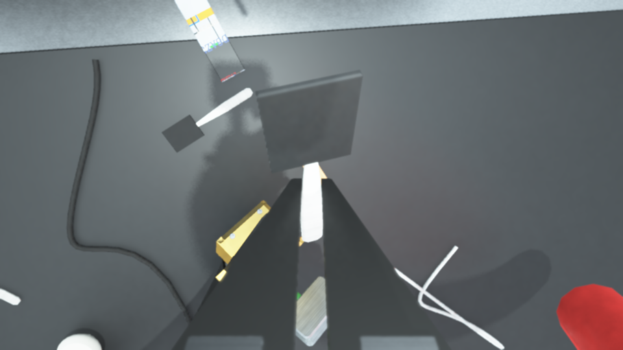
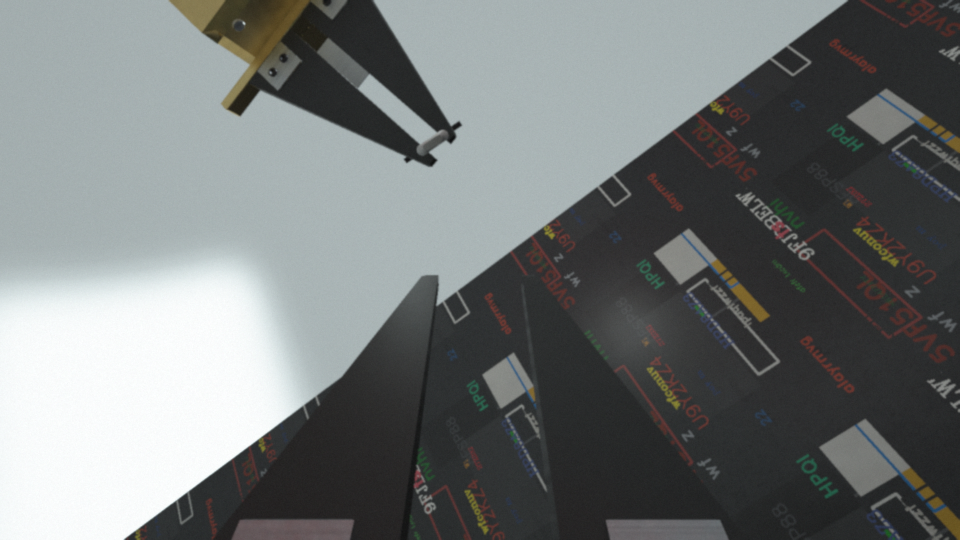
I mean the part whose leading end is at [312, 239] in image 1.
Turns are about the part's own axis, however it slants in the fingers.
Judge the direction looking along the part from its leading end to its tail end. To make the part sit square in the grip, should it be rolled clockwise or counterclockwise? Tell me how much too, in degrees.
counterclockwise, 15.7 degrees
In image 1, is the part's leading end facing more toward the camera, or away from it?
away
